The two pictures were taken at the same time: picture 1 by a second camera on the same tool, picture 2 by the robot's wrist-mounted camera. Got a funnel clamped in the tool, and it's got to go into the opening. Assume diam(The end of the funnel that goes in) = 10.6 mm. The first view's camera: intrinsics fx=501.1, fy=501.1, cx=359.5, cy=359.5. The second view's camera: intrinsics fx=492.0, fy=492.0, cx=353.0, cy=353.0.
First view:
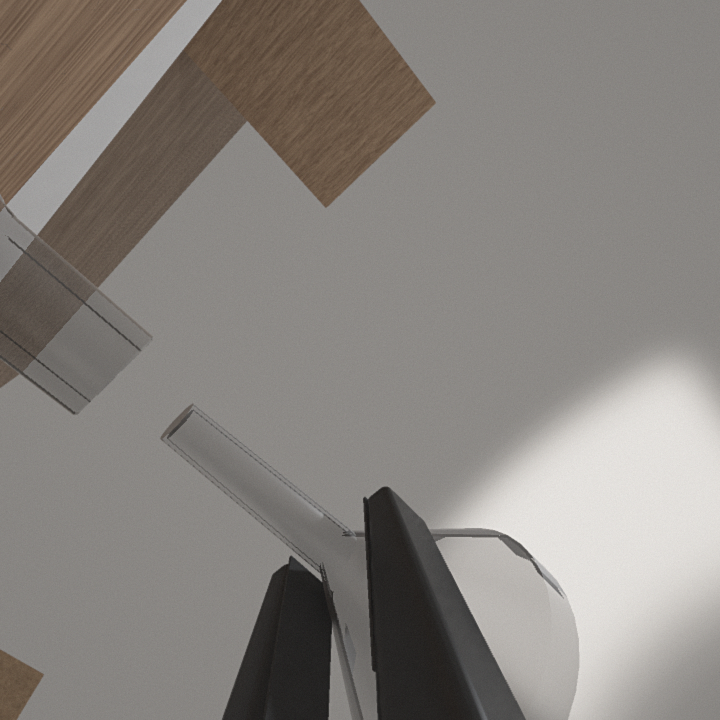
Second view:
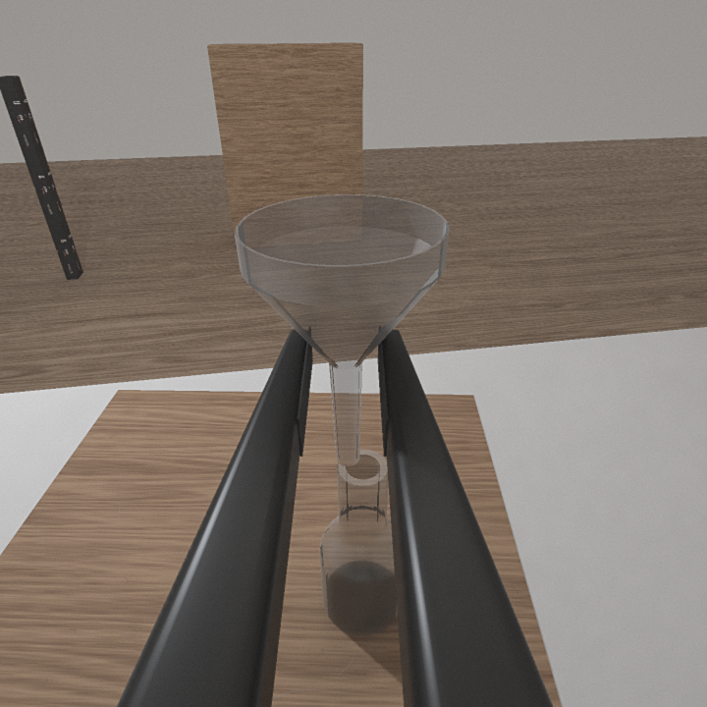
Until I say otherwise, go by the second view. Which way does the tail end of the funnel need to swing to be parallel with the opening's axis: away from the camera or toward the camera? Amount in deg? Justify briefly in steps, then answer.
If it were straight, the funnel would be seen about 45° from end-on
It's seen about 45° from end-on
Its tail end leans 45 - 45 = 0°
So: 0°
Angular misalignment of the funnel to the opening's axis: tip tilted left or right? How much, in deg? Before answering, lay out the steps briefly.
Tip at (348, 457)
50 mm back along its center line: (345, 341)
If it were straight, that would be at (346, 340)
The difference has a component of 0.9 px left
At about 3.24 px/mm, that's 0.9 / 3.24 = 0.3 mm
Its tail end leans asin(0.3 / 50) = 0° that way
So: 0°
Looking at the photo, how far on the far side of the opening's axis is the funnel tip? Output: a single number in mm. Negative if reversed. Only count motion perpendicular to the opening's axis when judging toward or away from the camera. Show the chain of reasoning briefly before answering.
The second view: tip at (348, 457), opening at (362, 466)
The first view: tip at (176, 421), opening at (116, 376)
Let g be the gap along the axis, d the offset away from the second view's camera, and s the offset to the right in the second view
s ≈ -5.6 mm
In the second view it looks 3.0 mm out along the axis: 0.7 g + 0.72 d + 0.01 s = 3.0
In the first view it looks 13.1 mm out along the axis: 1.0 g = 13.1
Solving: g = 13.1 mm, d = -8.5 mm
So: -8.5
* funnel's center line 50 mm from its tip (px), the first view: (360, 571)
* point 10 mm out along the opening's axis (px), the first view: (157, 409)
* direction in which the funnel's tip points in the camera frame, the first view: [-0.68, -0.68, -0.29]
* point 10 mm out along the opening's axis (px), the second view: (363, 447)
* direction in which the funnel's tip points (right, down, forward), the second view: [0.01, 0.83, 0.55]
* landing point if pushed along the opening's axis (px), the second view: (348, 482)
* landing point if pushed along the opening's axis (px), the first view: (118, 373)
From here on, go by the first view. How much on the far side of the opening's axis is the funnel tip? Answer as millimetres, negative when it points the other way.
-10.0
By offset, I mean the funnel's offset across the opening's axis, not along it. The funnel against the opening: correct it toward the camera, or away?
away
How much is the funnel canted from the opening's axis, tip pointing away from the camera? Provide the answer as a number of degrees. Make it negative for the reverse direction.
1
